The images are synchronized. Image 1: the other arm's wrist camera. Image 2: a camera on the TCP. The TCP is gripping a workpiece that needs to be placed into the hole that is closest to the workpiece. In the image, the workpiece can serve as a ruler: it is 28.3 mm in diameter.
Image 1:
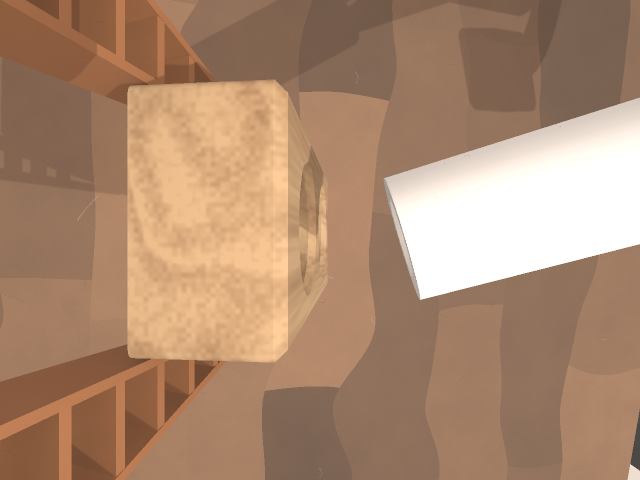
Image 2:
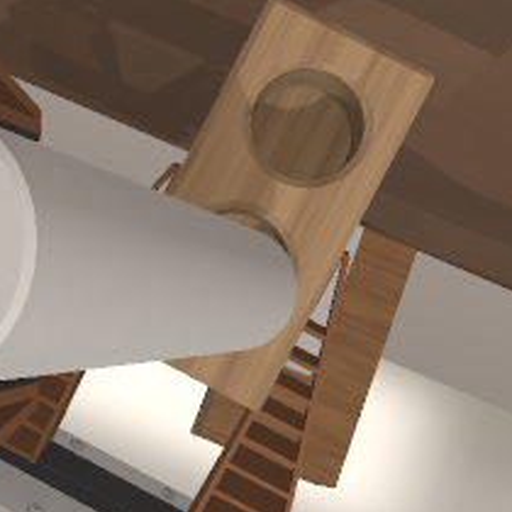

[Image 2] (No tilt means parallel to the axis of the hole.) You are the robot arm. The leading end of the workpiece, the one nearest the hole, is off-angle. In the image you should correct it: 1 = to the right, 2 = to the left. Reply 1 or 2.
2
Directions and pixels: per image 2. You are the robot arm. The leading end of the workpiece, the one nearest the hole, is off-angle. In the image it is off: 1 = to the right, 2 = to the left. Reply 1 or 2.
1
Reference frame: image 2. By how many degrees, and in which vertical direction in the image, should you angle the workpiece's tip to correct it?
4° up
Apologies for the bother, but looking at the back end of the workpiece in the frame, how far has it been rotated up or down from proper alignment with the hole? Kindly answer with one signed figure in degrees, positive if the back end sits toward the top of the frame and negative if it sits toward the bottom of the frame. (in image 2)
+4°
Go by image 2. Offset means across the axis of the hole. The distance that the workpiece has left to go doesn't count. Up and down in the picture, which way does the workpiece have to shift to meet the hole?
Up
